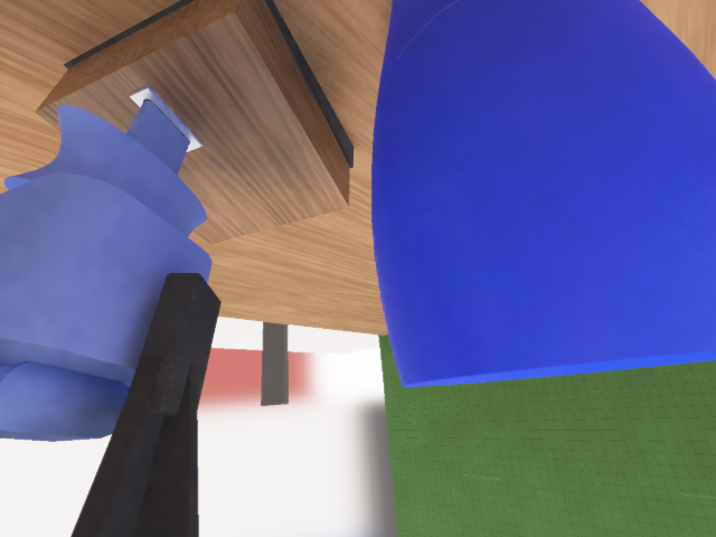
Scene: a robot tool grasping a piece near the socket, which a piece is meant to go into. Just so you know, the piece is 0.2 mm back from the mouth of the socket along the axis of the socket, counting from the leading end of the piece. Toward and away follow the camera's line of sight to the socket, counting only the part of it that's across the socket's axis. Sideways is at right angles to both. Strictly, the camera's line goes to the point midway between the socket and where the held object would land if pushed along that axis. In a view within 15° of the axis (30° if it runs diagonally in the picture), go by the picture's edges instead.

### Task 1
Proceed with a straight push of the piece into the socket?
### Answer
Yes. It's lined up and straight, so push it straight in.
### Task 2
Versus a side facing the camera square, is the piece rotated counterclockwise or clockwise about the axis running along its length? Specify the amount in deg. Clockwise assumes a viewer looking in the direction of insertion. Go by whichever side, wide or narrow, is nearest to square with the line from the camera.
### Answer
clockwise, 28°
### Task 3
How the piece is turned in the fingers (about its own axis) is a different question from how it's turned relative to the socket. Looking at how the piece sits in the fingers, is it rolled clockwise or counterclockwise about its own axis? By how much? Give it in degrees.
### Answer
counterclockwise, 21°
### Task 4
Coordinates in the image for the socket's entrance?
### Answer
[168, 123]
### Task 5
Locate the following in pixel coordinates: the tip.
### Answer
[167, 123]
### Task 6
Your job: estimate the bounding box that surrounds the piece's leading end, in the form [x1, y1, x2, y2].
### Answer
[143, 100, 189, 144]
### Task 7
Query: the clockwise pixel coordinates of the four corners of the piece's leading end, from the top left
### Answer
[143, 103], [149, 100], [189, 142], [183, 144]
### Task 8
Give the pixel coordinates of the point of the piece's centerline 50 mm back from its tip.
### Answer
[109, 254]
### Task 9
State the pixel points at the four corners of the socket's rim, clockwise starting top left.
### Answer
[141, 101], [148, 97], [191, 142], [184, 145]
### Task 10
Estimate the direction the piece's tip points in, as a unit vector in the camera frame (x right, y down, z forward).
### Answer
[-0.02, -0.86, 0.52]
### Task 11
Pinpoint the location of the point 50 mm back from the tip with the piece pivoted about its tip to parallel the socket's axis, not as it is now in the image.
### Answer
[109, 255]
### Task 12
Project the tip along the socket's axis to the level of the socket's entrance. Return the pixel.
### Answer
[168, 123]
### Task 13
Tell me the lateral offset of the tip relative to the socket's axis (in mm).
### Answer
0.0 mm
